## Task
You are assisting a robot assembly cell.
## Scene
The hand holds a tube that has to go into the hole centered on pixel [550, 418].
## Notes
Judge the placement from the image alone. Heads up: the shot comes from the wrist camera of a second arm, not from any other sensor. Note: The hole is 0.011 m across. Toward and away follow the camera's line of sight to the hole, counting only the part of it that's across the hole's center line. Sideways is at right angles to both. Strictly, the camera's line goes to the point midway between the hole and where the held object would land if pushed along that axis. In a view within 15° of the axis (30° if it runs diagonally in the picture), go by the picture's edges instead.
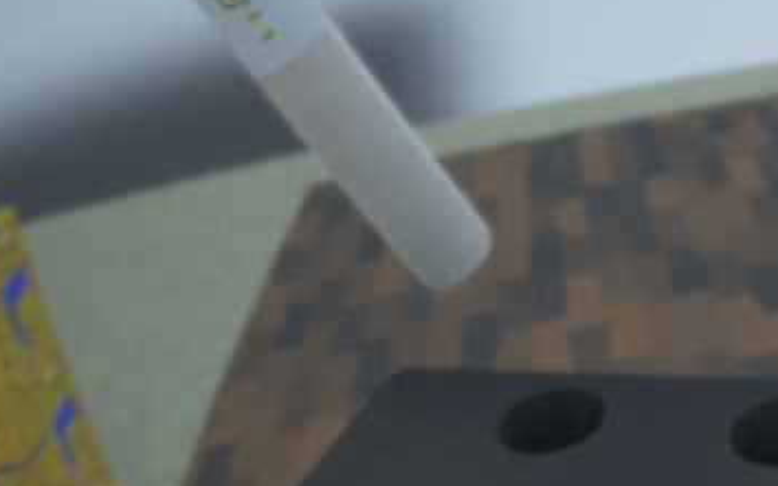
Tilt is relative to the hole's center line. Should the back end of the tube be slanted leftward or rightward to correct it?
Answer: It should be slanted rightward.

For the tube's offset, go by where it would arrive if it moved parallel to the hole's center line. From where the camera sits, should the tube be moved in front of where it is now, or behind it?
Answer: in front

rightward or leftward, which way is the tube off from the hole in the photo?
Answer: leftward

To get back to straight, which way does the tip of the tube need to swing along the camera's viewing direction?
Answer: Toward the camera
